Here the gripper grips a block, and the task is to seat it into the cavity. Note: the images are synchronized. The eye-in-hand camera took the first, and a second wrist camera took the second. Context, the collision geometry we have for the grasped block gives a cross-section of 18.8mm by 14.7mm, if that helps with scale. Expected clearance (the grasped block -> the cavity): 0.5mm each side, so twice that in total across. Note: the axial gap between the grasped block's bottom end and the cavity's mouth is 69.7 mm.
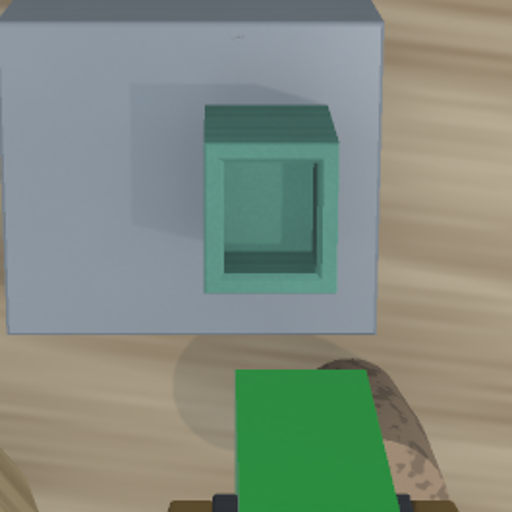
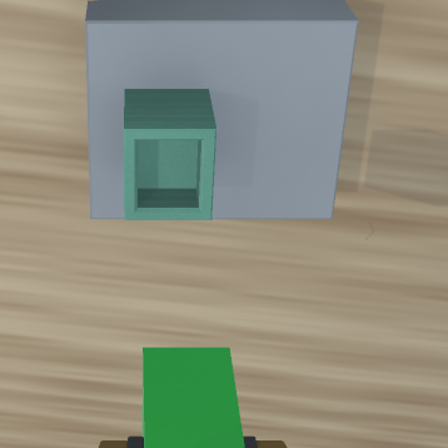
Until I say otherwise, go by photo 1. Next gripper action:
It's lined up and straight, so slide it straight in.
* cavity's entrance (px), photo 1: x=271, y=220
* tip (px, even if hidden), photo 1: x=299, y=442
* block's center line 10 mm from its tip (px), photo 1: x=305, y=493
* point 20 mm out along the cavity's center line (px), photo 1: x=276, y=268
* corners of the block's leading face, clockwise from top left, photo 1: x=241, y=372, x=358, y=372, x=355, y=510, x=241, y=510
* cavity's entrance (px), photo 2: x=169, y=176
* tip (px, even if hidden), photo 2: x=184, y=385
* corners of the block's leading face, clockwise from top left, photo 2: x=147, y=347, x=224, y=347, x=219, y=421, x=146, y=421
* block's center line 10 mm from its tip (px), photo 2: x=187, y=431
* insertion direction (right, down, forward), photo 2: [0.00, -0.45, 0.89]
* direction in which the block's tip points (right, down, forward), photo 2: [0.00, -0.45, 0.89]
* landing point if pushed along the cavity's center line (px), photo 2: x=168, y=177
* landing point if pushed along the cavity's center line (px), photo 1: x=272, y=218
